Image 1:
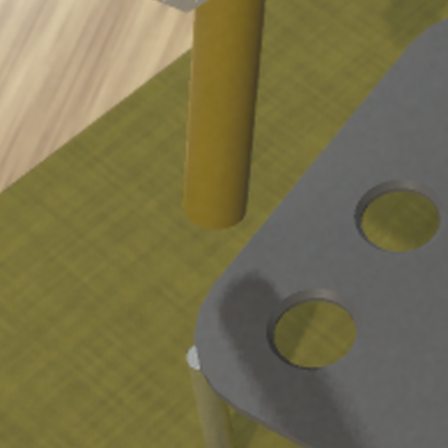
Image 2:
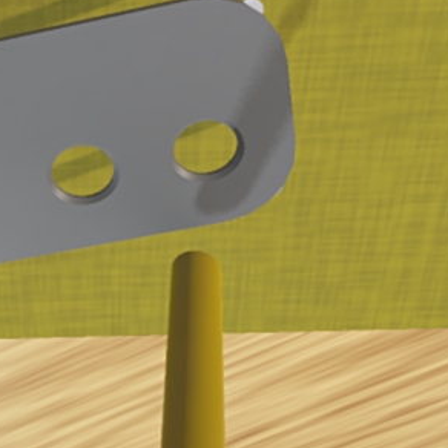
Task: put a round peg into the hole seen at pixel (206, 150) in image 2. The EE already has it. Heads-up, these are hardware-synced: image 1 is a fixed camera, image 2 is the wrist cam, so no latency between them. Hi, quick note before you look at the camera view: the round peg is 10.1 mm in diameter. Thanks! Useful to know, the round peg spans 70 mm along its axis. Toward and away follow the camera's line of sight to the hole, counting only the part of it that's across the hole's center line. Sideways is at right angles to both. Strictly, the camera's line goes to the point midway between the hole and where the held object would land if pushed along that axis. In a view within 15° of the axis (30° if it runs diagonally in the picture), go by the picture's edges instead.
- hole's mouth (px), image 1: [314, 328]
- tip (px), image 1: [215, 206]
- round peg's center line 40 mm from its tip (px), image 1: [229, 9]
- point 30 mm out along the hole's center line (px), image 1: [302, 212]
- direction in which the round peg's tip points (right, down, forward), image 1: [-0.14, 0.73, 0.67]
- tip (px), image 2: [196, 270]
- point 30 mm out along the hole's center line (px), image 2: [242, 244]
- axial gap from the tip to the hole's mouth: 8 mm
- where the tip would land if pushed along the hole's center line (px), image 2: [188, 245]
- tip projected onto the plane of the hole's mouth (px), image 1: [220, 237]
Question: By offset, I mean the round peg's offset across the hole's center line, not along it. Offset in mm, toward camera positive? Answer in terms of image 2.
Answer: -22 mm
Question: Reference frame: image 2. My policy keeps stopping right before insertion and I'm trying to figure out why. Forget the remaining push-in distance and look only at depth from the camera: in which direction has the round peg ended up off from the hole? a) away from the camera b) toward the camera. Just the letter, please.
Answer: a
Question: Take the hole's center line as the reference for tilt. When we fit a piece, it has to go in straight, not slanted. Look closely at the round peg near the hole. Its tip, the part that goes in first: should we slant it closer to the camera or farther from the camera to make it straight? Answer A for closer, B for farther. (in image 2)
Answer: A
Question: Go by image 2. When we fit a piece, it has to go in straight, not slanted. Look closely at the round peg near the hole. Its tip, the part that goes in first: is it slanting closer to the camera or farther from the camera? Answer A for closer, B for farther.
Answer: B
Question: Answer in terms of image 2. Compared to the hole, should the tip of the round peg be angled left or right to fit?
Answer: Left.
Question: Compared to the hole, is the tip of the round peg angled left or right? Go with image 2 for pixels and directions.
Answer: Right.
